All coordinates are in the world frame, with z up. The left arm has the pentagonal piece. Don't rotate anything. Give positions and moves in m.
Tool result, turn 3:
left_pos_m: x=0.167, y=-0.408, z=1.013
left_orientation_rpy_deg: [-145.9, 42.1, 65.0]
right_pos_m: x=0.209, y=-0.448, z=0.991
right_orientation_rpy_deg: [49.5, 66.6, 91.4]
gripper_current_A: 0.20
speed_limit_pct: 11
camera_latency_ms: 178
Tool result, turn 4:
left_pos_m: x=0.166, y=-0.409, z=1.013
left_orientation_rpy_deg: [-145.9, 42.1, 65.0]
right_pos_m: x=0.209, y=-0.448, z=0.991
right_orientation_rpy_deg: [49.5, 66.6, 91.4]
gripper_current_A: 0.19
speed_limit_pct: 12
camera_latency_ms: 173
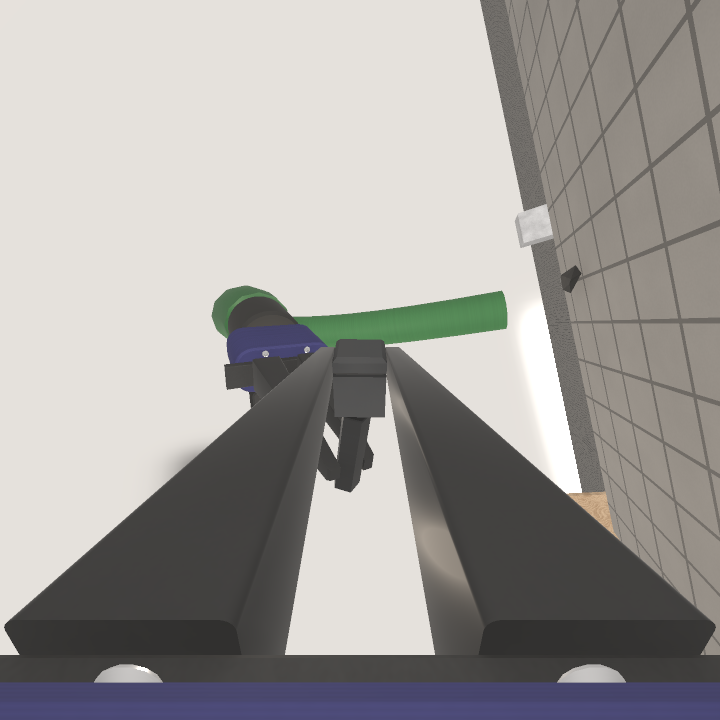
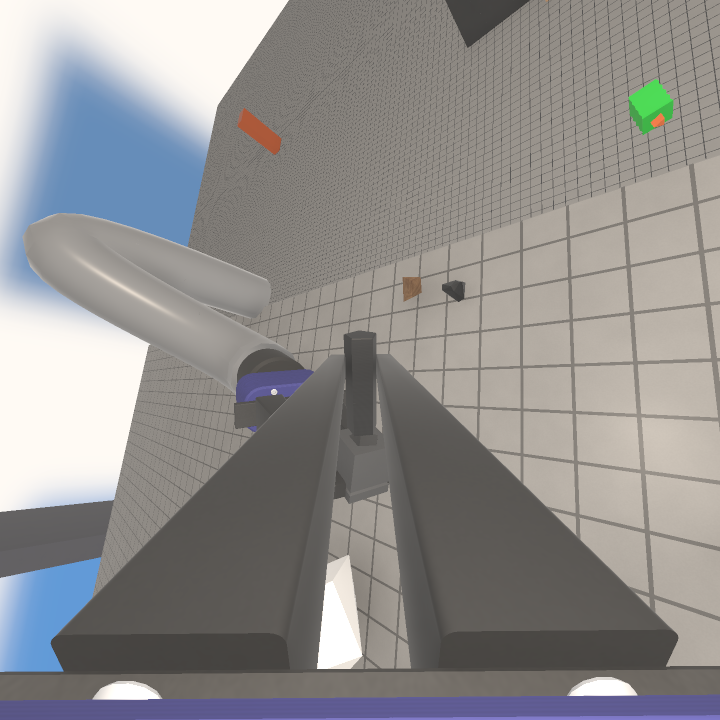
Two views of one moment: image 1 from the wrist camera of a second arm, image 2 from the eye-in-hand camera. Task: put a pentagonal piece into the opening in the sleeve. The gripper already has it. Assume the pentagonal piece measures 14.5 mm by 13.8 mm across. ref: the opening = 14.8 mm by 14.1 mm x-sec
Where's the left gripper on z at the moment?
1.013 m
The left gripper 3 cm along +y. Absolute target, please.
x=0.166, y=-0.379, z=1.013
